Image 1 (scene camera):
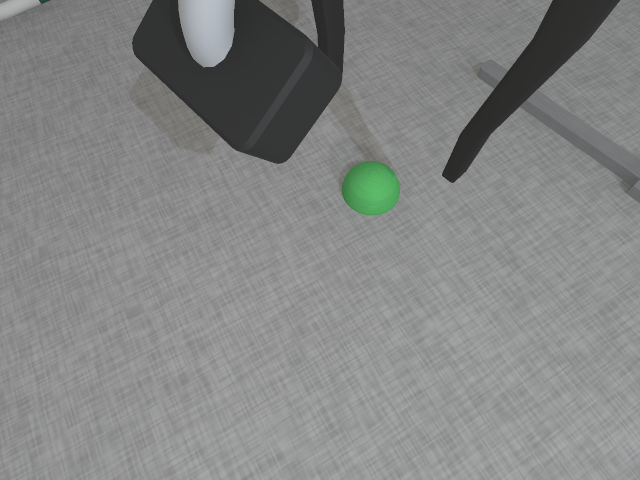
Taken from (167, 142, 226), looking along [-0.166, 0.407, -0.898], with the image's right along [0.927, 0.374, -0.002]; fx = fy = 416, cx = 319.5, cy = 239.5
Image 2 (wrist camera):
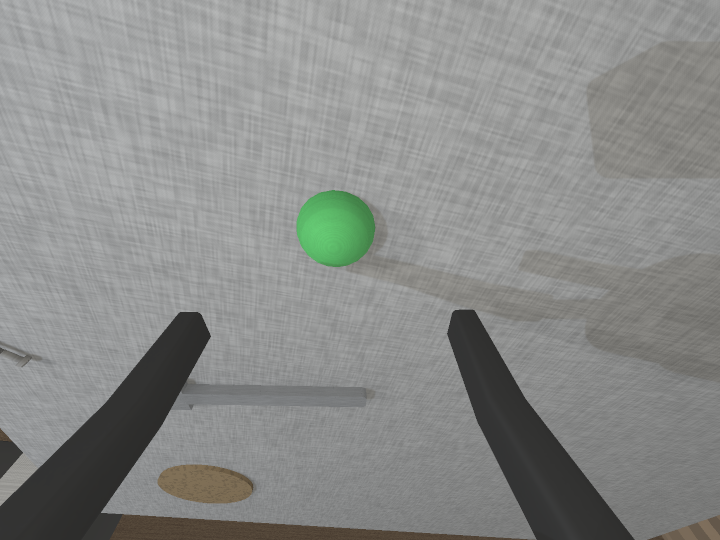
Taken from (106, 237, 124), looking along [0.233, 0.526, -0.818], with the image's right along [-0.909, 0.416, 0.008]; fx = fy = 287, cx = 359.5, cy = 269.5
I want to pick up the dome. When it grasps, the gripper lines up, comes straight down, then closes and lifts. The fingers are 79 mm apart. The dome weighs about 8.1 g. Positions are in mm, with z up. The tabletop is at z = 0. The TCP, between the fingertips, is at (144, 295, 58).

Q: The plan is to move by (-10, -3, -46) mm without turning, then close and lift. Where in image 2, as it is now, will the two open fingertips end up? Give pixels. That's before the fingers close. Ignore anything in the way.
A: (264, 238) and (442, 237)

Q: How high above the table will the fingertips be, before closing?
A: 12 mm

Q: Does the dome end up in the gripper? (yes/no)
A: no
